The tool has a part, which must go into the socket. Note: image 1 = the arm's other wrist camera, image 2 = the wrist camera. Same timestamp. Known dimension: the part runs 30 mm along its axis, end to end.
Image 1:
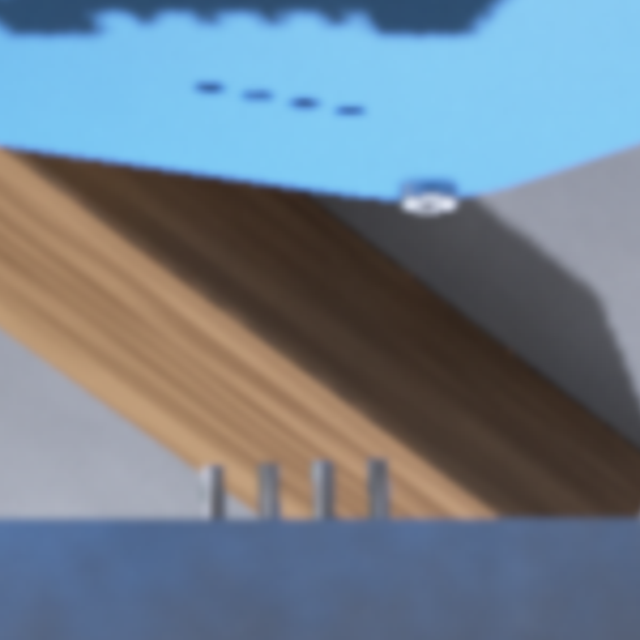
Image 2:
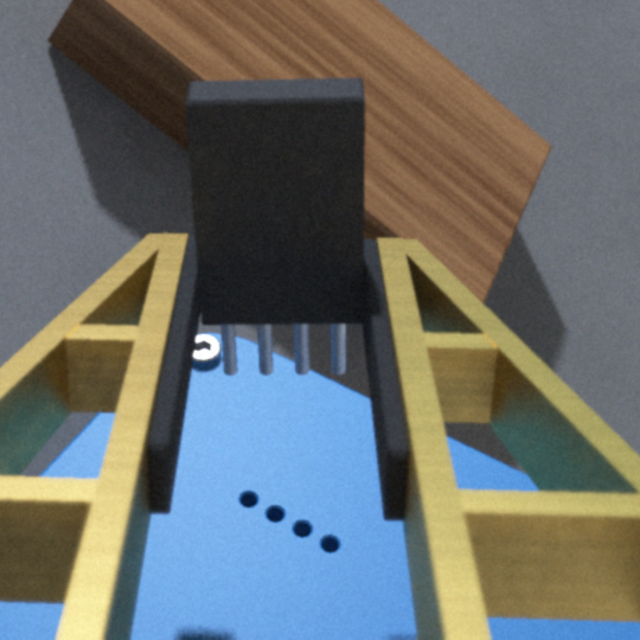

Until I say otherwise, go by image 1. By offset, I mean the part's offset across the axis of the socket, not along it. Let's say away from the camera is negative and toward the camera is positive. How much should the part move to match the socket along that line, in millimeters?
+2 mm

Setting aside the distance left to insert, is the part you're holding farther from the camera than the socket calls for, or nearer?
Farther

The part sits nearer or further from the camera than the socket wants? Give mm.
Further, 2 mm.

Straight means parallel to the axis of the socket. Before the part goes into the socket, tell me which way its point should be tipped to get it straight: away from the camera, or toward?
Away

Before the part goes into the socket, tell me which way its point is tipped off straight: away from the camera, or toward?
Toward

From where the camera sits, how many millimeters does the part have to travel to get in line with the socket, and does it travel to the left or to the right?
1 mm, to the left

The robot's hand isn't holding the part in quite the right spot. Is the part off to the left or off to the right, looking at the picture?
It's off to the right.

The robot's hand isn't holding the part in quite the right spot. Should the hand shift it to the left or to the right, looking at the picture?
It should shift it to the left.

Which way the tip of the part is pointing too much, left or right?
It points too much to the left.

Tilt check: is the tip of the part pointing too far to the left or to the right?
left

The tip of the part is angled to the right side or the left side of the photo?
It is angled to the left side.
